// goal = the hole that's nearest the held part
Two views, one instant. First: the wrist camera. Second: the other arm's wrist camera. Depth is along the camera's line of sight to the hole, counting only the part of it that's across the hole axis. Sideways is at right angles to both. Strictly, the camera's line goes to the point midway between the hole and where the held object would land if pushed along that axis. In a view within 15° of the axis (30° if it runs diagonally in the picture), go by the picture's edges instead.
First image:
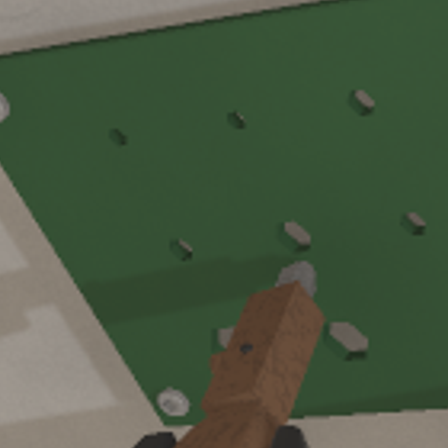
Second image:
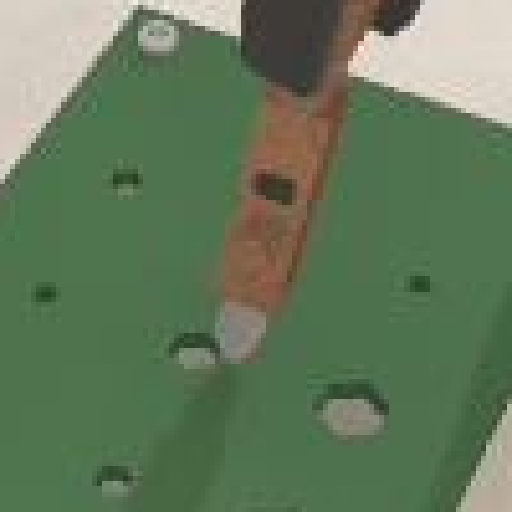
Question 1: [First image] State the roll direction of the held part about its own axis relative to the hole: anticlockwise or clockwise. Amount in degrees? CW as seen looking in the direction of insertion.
Unclear from this view: probably between 16° clockwise and 12° anticlockwise. A closer look or another angle would help.
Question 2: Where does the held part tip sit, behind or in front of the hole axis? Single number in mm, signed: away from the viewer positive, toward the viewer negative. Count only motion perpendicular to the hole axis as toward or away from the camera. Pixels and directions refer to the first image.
2.0
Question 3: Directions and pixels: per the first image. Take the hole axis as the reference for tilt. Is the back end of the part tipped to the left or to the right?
right
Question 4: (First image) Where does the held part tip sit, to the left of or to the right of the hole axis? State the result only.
right
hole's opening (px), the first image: (293, 237)
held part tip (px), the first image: (304, 266)
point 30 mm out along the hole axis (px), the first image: (181, 361)
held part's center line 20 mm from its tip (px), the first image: (267, 355)
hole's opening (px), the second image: (195, 349)
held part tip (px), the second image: (233, 353)
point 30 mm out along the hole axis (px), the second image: (203, 132)
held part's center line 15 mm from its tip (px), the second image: (265, 240)
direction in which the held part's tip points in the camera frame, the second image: [-0.18, 0.65, 0.74]
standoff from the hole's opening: 1.1 mm
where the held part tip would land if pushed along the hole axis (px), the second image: (232, 361)
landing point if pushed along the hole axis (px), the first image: (307, 262)
